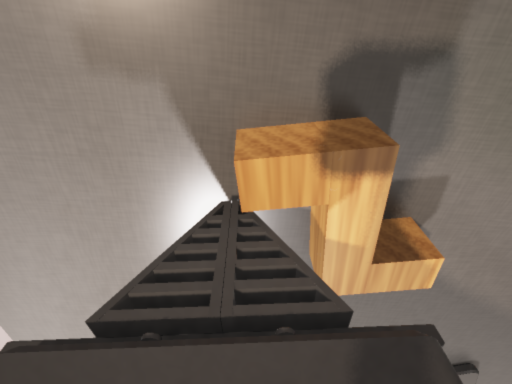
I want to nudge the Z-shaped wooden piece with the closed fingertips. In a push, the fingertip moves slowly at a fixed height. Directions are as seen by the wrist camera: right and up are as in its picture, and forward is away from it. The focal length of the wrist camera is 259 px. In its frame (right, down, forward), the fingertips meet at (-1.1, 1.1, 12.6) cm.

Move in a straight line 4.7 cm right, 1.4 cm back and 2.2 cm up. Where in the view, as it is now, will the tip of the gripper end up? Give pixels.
(338, 165)

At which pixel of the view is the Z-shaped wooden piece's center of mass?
(341, 215)

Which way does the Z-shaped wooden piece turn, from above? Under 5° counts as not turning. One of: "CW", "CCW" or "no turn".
CW
